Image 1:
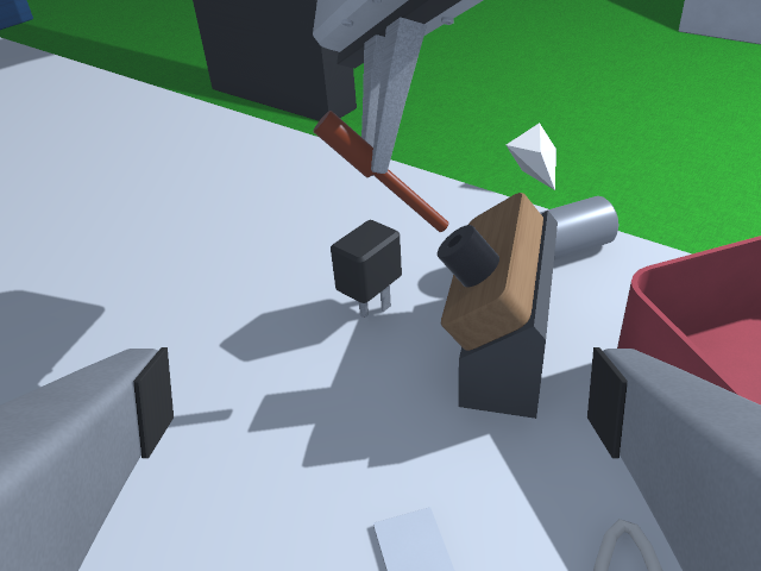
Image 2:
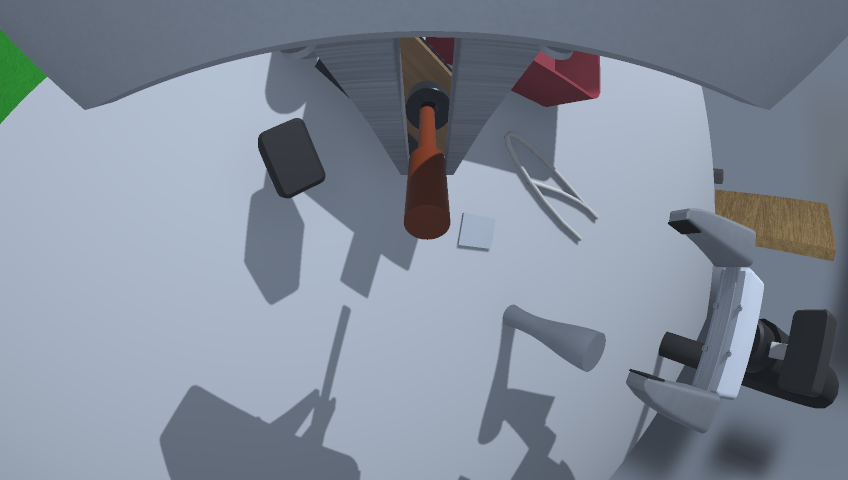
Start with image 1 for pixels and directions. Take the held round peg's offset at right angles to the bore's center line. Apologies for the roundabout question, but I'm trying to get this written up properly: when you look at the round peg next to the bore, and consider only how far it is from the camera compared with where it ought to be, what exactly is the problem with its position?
It's too far from the camera

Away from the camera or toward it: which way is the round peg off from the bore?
away

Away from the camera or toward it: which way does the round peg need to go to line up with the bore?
toward

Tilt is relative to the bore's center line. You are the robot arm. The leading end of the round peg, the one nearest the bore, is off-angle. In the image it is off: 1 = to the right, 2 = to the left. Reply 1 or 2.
1
